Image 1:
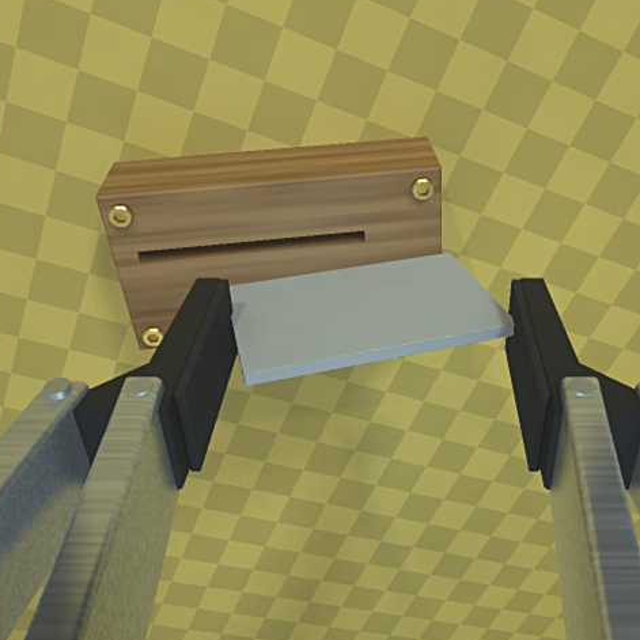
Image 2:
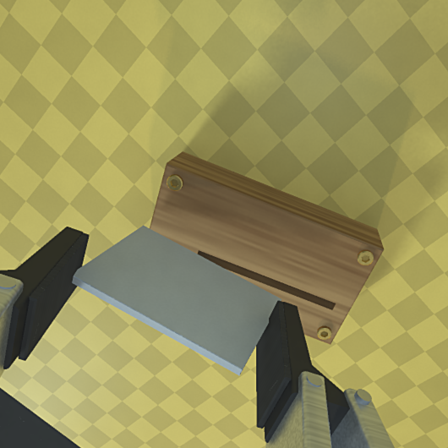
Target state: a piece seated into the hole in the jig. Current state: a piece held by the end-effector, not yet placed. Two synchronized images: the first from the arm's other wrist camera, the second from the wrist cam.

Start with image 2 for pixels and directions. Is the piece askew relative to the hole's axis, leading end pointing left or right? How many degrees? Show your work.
Leading end at [210, 264]
30 mm back along its center line: [174, 302]
If it were straight, that would be at [191, 302]
The difference has a component of 16.4 px left
At about 3.0 px/mm, that's 16.4 / 3.0 = 5.5 mm
Its tail end leans asin(5.5 / 30) = 11° that way, so its leading end points right
So: Right, 11 deg

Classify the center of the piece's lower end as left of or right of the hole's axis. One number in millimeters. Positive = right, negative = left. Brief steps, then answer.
Leading end at [210, 264], hole at [266, 280]
Gap along the axis ≈ 12.5 mm
Pushed straight in, it lands at [217, 252]
Its miss has a component of 56.1 px left
Scale that way ≈ 2.38 px/mm
Offset = 56.1 / 2.38 = 23.6 mm
So: -23.6

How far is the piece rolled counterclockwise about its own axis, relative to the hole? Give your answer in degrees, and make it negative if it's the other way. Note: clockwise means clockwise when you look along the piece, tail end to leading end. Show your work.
Across its leading end, its midline runs from [142, 228] to [280, 301]
Matched to the hole, that would run from [142, 230] to [281, 299]
So it's rolled about 2° clockwise
So: -2

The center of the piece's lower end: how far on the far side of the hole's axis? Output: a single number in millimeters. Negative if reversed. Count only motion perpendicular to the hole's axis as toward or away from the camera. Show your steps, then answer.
Image 2: leading end at [210, 264], hole at [266, 280]
Image 1: leading end at [342, 274], hole at [253, 246]
Let g be the gap along the axis, d the offset away from image 2's camera, and s the offset to the right in image 2
s ≈ -23.6 mm
In image 2 it looks -1.3 mm out along the axis: 0.46 g + 0.88 d + 0.12 s = -1.3
In image 1 it looks 5.0 mm out along the axis: 0.48 g - 0.85 d + 0.22 s = 5.0
Solving: g = 12.6 mm, d = -4.9 mm
So: -4.9

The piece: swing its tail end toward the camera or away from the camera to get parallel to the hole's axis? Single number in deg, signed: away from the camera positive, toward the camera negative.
-6

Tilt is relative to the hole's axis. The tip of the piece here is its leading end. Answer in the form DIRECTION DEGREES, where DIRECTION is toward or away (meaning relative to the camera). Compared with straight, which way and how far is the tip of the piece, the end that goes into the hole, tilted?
toward 6
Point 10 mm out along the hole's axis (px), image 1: [251, 264]
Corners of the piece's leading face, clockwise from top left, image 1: [224, 286], [449, 252], [449, 262], [226, 297]
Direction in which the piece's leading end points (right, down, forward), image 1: [-0.30, -0.40, 0.86]
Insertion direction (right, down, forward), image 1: [-0.13, -0.52, 0.84]
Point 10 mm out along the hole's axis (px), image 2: [263, 291]
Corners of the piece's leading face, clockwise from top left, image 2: [143, 225], [281, 298], [278, 304], [141, 231]
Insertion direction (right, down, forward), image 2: [0.13, -0.46, 0.88]
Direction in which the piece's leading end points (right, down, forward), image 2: [0.33, -0.47, 0.82]
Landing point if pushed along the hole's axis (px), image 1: [339, 251]
